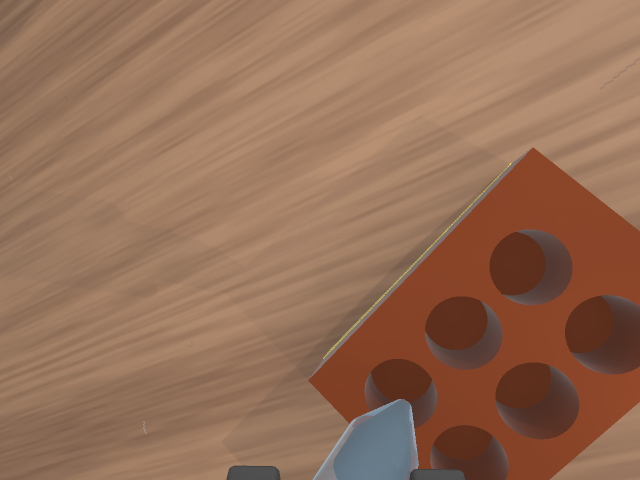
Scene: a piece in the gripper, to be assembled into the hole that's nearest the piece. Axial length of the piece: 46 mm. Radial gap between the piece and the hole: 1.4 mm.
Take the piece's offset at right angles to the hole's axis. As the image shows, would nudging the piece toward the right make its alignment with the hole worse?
Yes

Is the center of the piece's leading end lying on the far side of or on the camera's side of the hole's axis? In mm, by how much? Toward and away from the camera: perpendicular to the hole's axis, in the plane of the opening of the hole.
Camera's side, 0.1 mm

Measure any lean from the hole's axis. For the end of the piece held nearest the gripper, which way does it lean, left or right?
left

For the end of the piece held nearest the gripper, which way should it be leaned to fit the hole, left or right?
right

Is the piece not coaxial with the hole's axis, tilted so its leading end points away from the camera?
No

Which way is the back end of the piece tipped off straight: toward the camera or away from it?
The back end is tipped away from the camera.

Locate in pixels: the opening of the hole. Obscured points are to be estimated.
(400, 394)

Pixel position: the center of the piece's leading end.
(403, 406)

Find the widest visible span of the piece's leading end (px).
18 px

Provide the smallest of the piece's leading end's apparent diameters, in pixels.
12 px

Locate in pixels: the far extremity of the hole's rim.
(398, 429)

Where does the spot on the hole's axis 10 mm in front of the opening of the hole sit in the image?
(399, 408)

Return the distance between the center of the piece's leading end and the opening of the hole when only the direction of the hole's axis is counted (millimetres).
8.3 mm

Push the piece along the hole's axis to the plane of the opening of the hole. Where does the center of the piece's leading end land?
(403, 394)

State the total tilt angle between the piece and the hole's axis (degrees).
24.9°
